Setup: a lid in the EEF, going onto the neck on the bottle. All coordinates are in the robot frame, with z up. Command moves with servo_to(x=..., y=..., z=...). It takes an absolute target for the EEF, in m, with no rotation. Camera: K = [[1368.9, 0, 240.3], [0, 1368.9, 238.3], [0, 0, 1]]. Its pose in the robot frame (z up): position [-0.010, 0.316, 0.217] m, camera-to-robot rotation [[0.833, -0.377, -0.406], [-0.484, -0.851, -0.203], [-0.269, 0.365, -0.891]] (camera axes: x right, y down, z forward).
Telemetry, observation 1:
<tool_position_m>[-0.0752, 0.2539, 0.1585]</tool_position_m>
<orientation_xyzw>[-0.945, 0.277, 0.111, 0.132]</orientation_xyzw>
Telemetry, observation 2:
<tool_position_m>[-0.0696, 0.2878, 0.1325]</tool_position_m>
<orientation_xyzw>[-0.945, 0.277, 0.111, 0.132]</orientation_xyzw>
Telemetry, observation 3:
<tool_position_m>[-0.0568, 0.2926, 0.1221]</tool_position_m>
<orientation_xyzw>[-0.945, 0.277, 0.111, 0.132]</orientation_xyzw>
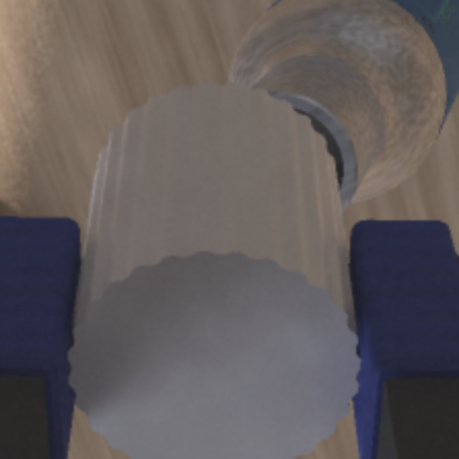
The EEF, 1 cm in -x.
servo_to(x=-0.0668, y=0.2926, z=0.1221)

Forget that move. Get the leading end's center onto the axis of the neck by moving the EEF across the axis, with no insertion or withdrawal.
servo_to(x=-0.0558, y=0.2894, z=0.1221)
